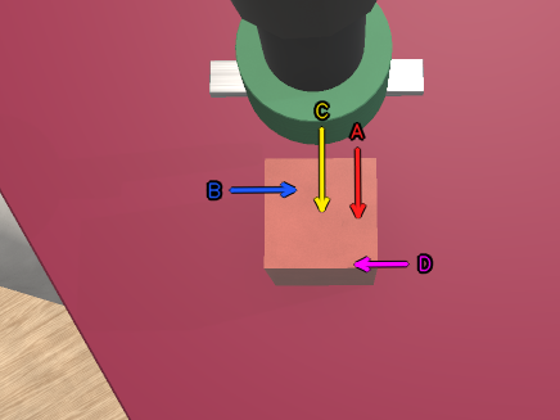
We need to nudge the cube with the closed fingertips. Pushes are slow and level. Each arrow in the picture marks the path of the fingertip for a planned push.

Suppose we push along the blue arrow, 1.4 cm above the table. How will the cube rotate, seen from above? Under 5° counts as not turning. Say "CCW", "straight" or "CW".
CW

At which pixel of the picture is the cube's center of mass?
(322, 226)

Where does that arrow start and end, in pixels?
From (231, 190) to (293, 189)
